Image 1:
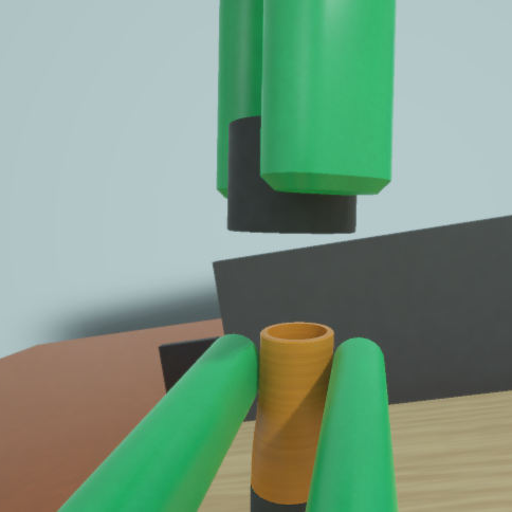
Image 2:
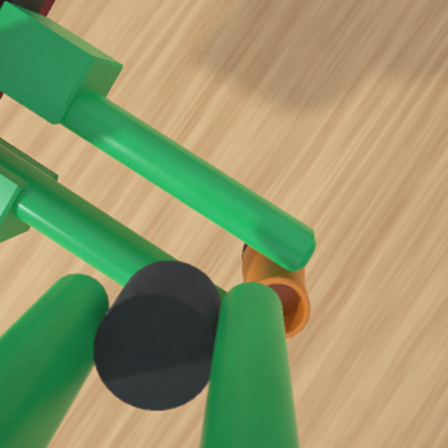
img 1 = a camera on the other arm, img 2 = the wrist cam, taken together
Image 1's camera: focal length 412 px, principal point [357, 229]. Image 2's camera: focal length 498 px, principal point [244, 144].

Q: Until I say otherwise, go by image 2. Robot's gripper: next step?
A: Move the gripped cap 27.2 mm to the right and 9.2 mm further from the camera. Then slide it straight on.
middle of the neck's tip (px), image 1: [297, 331]
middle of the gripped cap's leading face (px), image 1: [293, 231]
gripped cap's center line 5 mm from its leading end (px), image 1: [293, 205]
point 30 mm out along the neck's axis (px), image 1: [299, 216]
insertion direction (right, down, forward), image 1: [-0.02, 1.00, 0.02]
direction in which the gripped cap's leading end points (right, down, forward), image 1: [-0.02, 1.00, 0.02]
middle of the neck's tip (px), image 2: [277, 309]
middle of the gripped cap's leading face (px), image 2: [170, 309]
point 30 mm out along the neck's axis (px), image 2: [283, 367]
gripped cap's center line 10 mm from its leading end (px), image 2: [162, 330]
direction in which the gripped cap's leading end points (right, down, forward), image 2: [0.02, -0.11, 0.99]
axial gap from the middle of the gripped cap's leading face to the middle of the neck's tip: 27.0 mm
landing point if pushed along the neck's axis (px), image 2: [186, 268]
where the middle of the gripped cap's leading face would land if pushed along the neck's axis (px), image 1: [290, 371]
